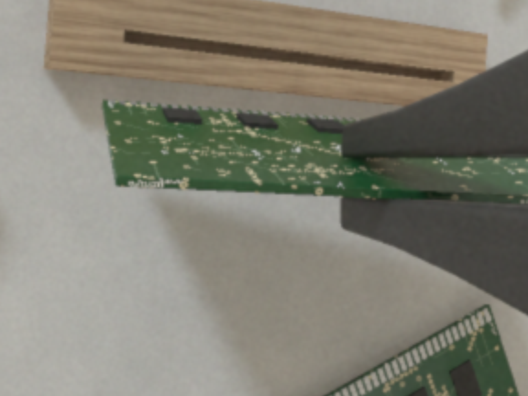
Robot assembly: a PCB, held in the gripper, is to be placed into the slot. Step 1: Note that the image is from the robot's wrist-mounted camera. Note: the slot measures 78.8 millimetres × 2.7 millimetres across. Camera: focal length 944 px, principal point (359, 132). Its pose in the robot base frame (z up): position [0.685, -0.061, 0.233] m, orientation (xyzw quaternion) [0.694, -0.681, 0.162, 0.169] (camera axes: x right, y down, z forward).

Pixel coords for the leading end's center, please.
(295, 117)

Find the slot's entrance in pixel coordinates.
(303, 58)

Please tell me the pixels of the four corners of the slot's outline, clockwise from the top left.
(127, 30), (451, 70), (451, 82), (126, 43)

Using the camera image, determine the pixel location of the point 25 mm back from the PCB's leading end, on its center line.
(326, 142)

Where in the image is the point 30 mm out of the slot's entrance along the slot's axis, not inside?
(365, 49)

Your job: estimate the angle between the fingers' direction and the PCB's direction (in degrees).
19.7

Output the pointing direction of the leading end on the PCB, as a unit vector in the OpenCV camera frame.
[-0.29, -0.20, 0.94]

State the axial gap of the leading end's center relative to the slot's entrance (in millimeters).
11

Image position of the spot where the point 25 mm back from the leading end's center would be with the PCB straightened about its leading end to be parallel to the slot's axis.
(349, 117)

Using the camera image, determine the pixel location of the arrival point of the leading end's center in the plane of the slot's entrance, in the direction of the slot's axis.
(276, 117)

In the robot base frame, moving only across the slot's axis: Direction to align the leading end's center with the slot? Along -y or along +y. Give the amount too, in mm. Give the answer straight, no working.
6 mm -y

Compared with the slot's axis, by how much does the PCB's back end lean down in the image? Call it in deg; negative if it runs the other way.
9.9

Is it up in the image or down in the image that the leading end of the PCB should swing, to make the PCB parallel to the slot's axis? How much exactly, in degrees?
9.9 degrees down

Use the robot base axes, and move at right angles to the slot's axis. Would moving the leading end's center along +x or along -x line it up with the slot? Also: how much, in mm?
13 mm +x

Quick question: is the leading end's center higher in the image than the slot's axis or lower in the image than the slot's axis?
lower

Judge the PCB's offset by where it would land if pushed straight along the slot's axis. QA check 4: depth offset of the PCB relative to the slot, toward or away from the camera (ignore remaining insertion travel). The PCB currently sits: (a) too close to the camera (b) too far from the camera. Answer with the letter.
a

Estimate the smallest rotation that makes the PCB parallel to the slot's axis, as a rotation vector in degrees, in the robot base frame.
[10, 11, 0]

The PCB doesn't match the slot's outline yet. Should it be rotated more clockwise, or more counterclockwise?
It should be rotated more clockwise.

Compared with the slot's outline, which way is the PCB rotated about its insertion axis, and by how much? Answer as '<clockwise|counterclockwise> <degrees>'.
counterclockwise 1.7

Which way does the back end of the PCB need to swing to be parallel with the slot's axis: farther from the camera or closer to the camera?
farther

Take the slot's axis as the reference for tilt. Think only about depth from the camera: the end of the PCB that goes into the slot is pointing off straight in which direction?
Away from the camera

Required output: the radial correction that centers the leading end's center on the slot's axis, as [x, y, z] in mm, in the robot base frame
[13.1, -6.0, 0.0]

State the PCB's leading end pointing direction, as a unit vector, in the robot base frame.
[0.19, -0.17, -0.97]
